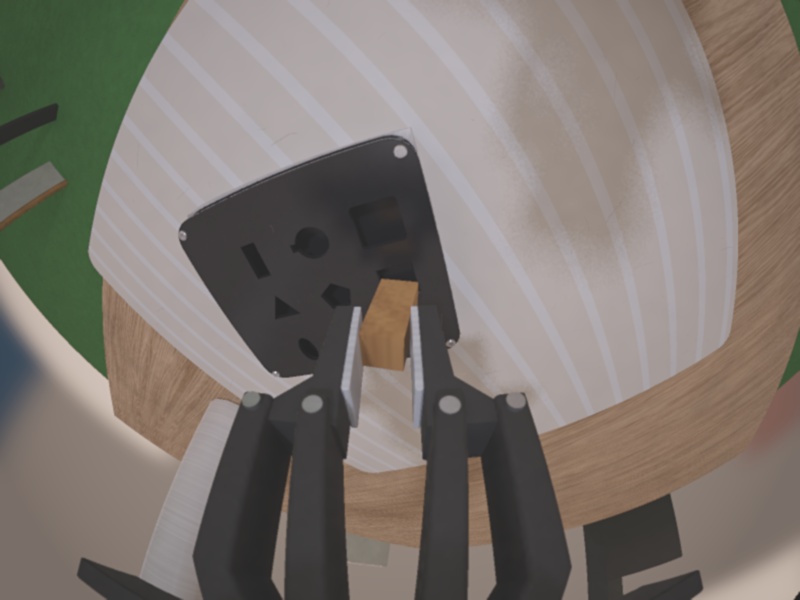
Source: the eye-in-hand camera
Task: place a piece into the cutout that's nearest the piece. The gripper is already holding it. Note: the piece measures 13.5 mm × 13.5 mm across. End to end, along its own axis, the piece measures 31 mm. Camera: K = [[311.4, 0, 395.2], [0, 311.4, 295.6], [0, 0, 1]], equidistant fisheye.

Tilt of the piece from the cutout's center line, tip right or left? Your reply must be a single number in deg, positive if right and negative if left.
11
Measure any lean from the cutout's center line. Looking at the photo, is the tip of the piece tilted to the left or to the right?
To the right.
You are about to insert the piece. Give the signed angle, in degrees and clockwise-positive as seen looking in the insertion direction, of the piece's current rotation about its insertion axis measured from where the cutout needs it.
+15°
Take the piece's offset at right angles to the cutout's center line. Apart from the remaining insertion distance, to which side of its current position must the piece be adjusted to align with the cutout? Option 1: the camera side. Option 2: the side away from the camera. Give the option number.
2
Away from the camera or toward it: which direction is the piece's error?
Toward the camera.
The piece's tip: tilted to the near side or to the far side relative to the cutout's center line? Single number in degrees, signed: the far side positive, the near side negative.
1
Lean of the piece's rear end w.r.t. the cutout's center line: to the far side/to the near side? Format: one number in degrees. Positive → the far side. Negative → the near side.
-1
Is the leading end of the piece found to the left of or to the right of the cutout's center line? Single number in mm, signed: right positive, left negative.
0.6
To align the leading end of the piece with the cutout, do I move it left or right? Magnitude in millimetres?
left, 0.6 mm
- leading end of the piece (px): [399, 295]
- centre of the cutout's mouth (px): [398, 282]
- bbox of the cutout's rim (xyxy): [375, 263, 419, 299]
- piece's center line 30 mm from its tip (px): [382, 351]
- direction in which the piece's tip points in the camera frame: [0.19, -0.56, 0.80]
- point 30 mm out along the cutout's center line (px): [398, 332]
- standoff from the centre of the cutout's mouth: 11.3 mm
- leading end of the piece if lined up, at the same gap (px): [398, 298]
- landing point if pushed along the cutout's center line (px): [399, 279]
